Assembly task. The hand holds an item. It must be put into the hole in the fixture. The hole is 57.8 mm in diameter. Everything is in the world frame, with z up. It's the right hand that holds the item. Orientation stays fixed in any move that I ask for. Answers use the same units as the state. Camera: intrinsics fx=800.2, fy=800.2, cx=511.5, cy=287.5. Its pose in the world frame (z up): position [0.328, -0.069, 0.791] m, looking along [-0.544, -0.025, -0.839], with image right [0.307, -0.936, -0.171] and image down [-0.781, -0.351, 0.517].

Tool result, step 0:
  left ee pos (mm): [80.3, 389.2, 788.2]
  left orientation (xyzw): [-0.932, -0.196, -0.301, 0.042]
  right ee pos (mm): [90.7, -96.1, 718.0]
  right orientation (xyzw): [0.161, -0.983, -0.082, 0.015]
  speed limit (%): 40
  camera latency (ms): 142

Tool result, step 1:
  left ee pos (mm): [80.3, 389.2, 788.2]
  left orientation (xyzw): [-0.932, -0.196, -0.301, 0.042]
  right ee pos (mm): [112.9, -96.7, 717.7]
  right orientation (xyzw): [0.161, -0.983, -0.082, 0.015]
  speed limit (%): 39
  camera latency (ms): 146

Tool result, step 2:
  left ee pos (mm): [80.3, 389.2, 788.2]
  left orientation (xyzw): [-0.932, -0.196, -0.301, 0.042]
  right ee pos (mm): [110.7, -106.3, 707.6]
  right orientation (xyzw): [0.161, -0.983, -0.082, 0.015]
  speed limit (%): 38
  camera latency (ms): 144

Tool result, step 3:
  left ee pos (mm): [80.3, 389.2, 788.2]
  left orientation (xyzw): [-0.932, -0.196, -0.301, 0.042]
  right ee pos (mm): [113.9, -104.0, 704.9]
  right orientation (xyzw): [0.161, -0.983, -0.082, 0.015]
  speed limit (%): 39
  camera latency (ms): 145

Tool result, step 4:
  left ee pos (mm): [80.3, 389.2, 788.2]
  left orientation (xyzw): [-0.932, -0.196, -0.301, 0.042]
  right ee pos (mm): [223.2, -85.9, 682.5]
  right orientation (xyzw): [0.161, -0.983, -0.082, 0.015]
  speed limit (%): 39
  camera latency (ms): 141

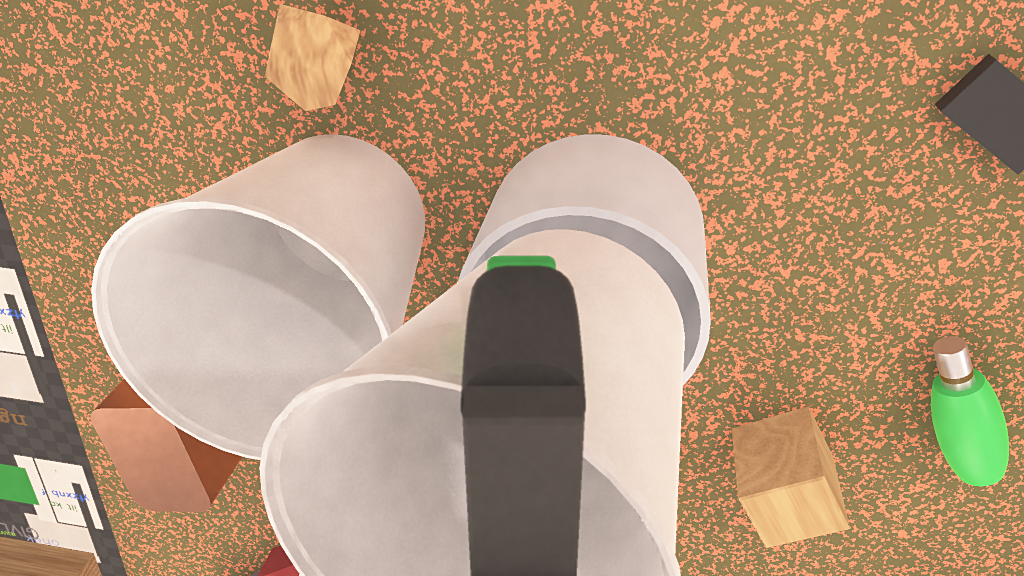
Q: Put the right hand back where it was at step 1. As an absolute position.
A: [112.9, -96.7, 717.7]
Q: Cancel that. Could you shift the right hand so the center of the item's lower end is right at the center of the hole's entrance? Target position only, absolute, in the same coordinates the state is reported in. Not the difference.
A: [218.6, -87.4, 673.4]
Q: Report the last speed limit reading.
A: 39%
